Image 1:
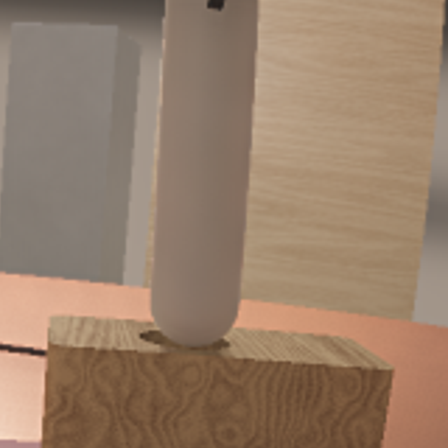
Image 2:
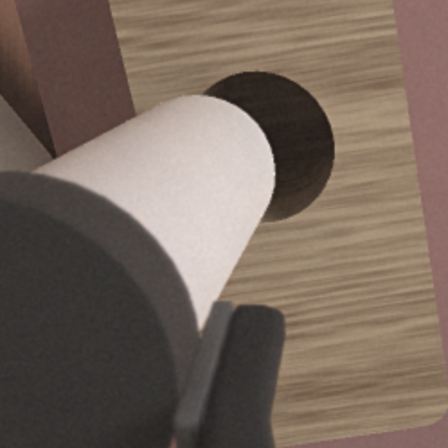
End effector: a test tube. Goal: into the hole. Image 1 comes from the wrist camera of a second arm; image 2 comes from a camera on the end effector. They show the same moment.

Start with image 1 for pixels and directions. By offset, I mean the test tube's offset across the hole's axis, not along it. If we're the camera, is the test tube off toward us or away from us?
toward us

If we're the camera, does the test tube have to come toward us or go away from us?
away from us

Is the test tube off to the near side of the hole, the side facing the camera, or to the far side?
near

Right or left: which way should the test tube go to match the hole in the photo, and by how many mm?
Left, 2.0 mm
